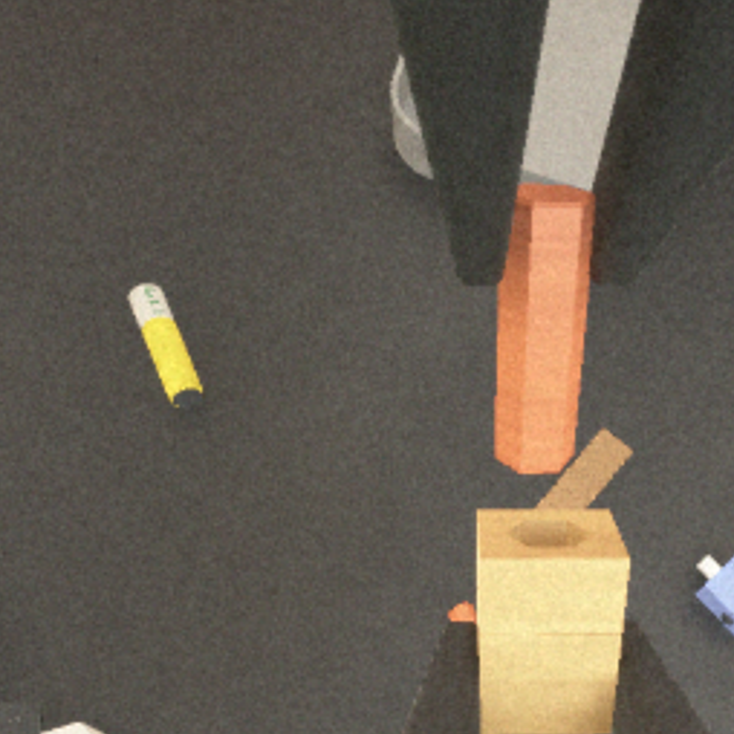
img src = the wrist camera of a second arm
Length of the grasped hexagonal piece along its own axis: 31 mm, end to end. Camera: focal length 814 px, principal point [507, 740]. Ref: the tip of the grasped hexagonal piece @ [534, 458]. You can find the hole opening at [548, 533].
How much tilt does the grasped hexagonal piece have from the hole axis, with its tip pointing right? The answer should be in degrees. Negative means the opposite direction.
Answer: -1
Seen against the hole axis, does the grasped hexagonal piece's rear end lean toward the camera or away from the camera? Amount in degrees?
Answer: Toward, 9 deg
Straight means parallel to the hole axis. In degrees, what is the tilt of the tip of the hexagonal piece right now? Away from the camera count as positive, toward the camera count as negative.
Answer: +9°
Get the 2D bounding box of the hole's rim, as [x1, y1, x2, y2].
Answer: [507, 519, 590, 548]
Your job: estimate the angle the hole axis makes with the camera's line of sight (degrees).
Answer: 69 deg
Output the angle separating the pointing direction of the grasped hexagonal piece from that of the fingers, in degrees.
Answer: 37 deg
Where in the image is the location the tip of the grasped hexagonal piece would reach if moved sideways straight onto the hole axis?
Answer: [552, 459]
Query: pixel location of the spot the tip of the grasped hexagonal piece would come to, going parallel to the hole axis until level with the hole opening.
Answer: [531, 532]
